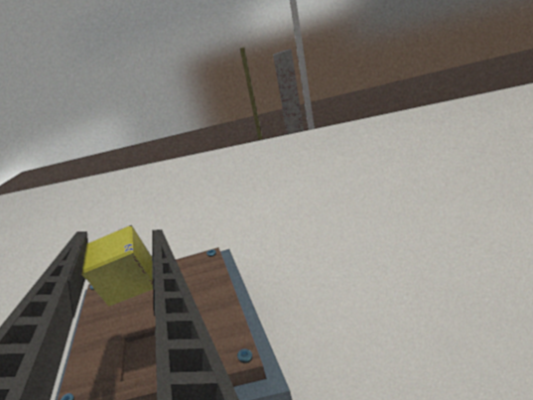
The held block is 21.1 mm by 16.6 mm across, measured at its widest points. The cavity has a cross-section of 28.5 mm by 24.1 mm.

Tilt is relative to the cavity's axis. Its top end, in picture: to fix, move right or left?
right
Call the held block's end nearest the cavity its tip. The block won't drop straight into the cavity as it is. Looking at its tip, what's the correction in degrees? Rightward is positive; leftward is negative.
-10°
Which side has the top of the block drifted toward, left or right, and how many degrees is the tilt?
Left, 10°
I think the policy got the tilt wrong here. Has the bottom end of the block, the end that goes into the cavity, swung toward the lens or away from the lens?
away
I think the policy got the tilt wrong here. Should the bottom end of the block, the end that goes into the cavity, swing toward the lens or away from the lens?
toward
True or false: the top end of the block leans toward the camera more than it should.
True
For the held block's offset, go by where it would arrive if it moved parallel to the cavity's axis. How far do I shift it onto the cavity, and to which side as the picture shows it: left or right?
4.0 mm to the left
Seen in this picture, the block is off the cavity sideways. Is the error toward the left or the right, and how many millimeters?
Toward the right, 4.0 mm
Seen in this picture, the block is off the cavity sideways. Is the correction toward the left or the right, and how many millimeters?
Toward the left, 4.0 mm
